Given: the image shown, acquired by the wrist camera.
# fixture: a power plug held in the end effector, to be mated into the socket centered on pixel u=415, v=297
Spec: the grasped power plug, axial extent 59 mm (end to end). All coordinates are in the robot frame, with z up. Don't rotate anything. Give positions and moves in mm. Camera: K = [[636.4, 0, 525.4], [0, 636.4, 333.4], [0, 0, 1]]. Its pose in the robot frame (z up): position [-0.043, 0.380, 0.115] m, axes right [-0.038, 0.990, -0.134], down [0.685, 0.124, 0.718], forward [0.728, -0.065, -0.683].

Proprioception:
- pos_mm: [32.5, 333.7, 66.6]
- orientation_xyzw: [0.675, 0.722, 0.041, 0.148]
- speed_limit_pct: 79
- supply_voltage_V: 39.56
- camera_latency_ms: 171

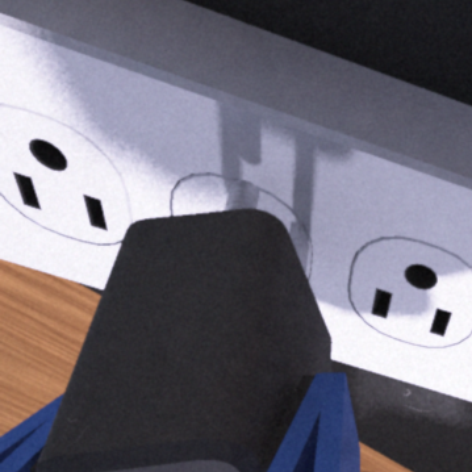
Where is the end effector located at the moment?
[32.5, 333.7, 66.6]

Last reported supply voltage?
39.56 V
